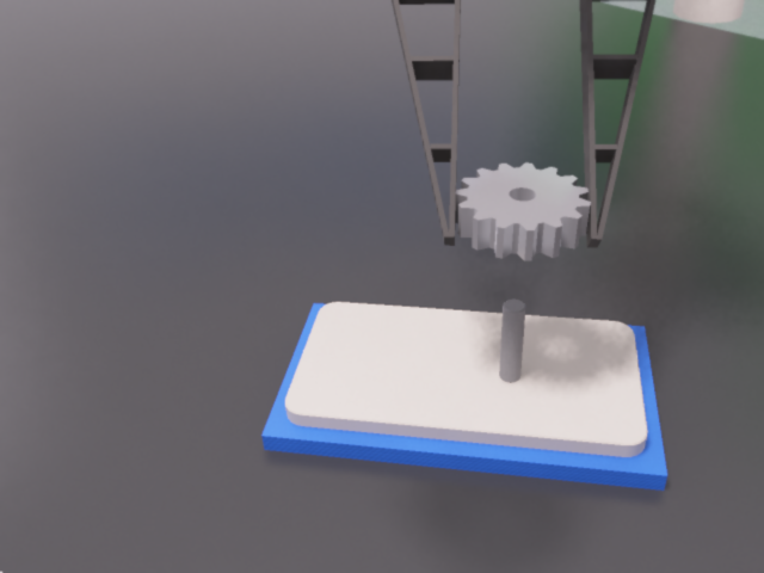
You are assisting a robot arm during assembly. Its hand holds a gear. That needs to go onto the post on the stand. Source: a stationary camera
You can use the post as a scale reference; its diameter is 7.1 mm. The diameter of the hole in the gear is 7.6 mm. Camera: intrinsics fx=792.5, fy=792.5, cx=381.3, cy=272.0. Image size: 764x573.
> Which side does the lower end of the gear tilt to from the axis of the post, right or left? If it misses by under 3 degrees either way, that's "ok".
ok
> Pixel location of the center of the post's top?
[514, 305]
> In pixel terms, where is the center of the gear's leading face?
[520, 223]
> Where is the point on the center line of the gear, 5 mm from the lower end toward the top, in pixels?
[521, 208]
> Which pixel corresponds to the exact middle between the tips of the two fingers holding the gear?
[521, 242]
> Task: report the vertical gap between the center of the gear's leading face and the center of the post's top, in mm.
29.3 mm
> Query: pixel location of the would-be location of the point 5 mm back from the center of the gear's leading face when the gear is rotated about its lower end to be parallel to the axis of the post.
[521, 208]
